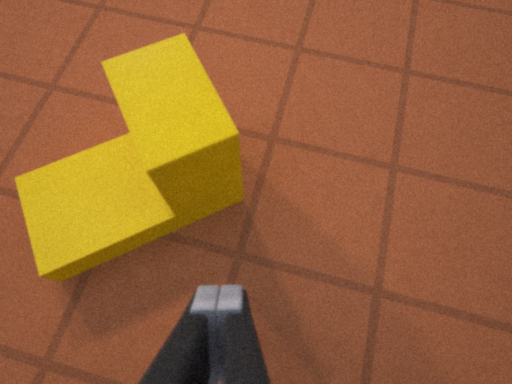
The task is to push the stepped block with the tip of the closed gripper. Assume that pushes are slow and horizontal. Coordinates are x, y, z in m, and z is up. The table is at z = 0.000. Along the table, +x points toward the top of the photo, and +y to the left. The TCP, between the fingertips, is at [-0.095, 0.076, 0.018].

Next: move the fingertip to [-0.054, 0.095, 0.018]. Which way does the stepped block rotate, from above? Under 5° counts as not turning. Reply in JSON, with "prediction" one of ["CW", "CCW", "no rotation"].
{"prediction": "no rotation"}
